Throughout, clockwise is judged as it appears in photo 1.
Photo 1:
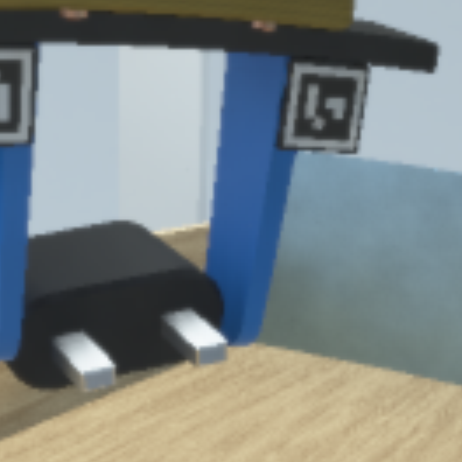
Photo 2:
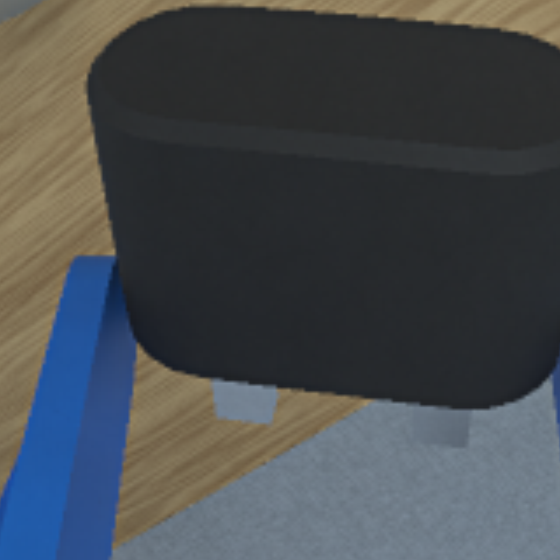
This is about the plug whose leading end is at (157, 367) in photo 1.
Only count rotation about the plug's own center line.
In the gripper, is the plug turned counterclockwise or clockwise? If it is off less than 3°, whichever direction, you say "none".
counterclockwise
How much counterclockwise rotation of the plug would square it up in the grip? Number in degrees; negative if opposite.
-9
